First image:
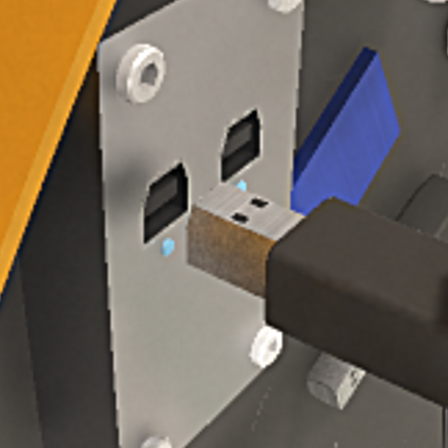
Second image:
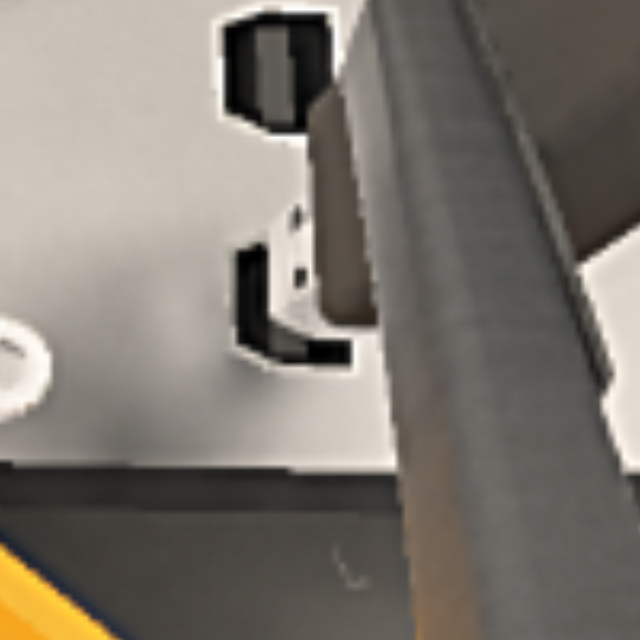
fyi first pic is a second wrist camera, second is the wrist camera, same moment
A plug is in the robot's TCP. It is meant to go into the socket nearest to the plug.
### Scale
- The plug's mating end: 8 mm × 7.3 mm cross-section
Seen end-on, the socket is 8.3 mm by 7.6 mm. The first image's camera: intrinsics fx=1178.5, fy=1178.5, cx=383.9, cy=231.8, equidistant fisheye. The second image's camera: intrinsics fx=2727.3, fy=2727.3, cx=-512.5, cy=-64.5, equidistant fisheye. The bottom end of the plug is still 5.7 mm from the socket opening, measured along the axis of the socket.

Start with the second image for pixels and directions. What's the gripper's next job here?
It's lined up and straight, so guide it straight in.

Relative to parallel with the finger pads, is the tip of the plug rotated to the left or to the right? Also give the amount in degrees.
left, 0.1°

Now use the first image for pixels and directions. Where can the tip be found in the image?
(206, 219)

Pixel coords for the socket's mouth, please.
(165, 200)

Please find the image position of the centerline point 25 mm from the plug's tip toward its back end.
(402, 305)

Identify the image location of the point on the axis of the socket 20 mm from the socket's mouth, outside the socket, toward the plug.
(314, 266)

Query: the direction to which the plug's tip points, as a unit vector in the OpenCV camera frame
[-0.87, -0.36, 0.34]

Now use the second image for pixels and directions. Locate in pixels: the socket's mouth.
(291, 300)

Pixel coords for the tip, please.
(324, 276)

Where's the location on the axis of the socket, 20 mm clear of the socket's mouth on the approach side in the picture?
(410, 206)

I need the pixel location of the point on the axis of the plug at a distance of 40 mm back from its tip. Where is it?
(610, 43)

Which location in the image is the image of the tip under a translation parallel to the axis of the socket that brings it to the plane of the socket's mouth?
(292, 300)

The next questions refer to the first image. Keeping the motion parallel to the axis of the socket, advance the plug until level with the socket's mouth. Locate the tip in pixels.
(166, 201)
